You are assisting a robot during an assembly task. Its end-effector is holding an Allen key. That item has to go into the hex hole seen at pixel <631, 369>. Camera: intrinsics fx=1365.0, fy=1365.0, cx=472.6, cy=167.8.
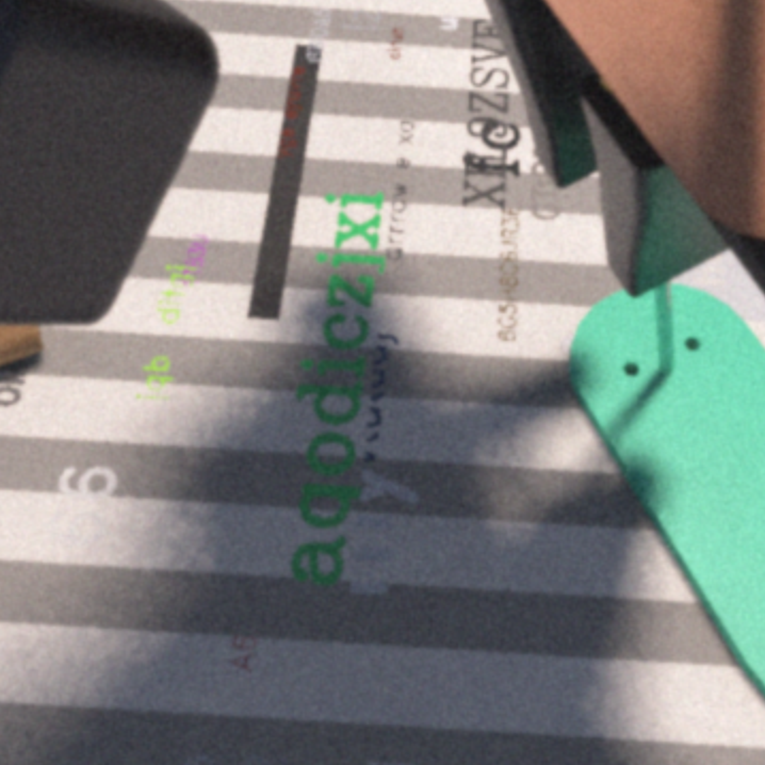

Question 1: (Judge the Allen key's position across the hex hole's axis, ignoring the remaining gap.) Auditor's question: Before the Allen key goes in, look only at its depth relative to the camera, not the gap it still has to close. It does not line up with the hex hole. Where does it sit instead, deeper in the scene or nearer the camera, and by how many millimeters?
Deeper in the scene, 2.4 mm
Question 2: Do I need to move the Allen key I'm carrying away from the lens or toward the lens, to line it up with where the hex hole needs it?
I need to move it toward the lens.
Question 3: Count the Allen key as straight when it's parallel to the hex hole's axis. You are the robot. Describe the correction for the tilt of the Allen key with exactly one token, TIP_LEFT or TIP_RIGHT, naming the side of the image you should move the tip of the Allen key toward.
TIP_LEFT
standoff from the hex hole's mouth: 0.4 mm
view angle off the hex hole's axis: 33°
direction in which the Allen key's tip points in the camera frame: [0.14, 0.55, 0.83]
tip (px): x=666, y=368
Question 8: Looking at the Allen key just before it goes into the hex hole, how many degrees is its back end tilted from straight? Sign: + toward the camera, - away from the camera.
+10°
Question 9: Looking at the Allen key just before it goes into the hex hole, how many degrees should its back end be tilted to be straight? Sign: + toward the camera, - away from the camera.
-10°
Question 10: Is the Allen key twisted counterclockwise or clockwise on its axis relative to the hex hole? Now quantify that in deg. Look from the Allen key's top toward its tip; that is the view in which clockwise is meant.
Hard to tell from this view: probably between 29° clockwise and 9° counterclockwise. I'd look again from closer, or from another side.
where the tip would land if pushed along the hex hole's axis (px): x=666, y=369
